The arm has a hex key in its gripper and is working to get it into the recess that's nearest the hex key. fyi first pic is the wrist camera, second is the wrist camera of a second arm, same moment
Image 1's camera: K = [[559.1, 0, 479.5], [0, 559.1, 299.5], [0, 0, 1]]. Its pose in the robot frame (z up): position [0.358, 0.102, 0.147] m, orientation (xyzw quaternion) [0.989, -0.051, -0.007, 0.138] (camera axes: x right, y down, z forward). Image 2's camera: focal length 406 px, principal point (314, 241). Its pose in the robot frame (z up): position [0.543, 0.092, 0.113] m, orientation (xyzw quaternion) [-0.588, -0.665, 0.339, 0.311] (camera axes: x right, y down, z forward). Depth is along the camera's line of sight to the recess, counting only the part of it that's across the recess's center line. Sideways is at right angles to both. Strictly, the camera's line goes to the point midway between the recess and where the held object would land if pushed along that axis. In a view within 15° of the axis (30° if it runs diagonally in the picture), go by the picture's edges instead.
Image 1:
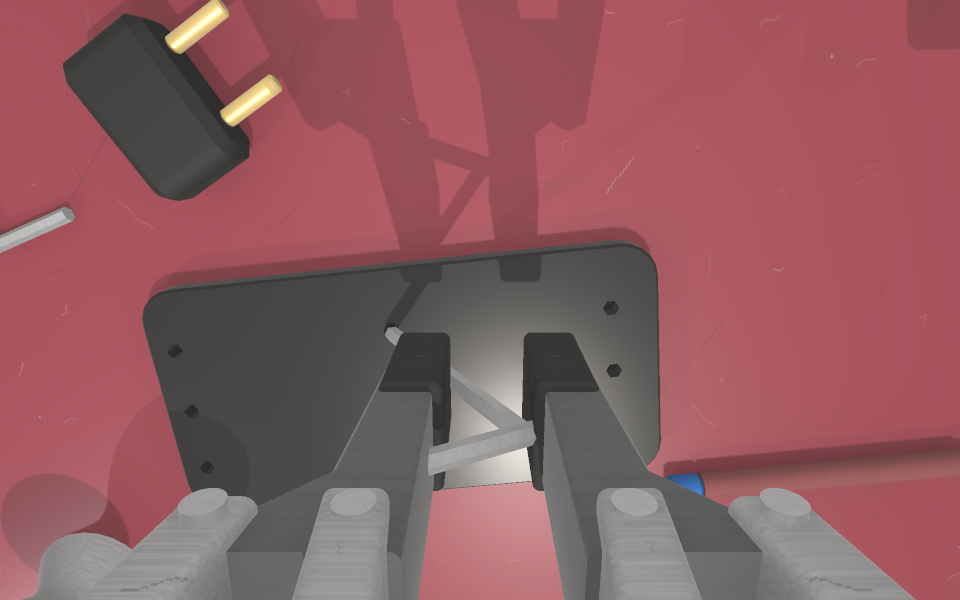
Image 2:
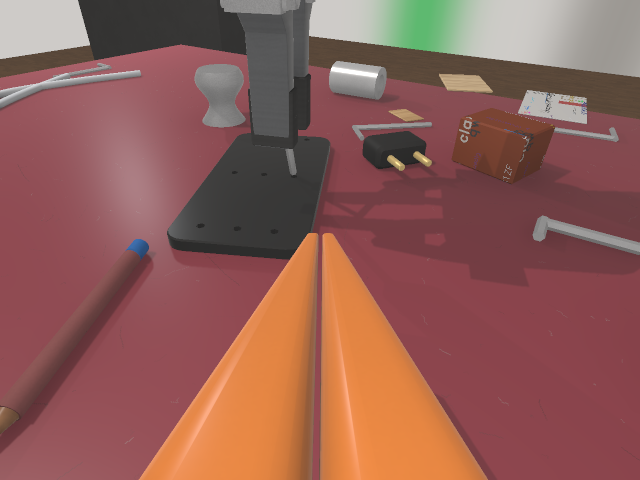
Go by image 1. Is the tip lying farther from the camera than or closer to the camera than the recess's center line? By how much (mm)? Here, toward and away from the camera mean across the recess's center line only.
0.3 mm closer
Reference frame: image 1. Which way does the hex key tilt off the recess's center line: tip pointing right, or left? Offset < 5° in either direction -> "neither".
Left
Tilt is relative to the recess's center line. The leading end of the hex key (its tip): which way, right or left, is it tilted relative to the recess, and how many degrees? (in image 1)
Left, 25°
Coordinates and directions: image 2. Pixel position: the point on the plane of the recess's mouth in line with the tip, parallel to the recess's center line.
(293, 176)
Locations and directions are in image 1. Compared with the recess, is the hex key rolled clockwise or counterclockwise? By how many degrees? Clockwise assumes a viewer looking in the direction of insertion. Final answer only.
6° clockwise
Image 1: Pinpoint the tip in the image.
(391, 333)
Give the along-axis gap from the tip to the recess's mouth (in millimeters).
2.6
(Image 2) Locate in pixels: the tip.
(293, 172)
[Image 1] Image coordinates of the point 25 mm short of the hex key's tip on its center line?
(430, 362)
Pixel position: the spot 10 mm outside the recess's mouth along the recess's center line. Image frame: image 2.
(293, 160)
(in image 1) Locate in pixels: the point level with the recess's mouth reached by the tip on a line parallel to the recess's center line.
(393, 329)
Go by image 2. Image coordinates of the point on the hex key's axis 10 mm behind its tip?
(291, 162)
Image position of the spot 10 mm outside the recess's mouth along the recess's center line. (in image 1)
(384, 343)
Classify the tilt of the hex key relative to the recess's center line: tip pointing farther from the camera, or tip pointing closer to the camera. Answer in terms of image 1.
Farther
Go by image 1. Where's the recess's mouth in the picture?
(390, 330)
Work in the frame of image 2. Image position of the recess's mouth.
(293, 176)
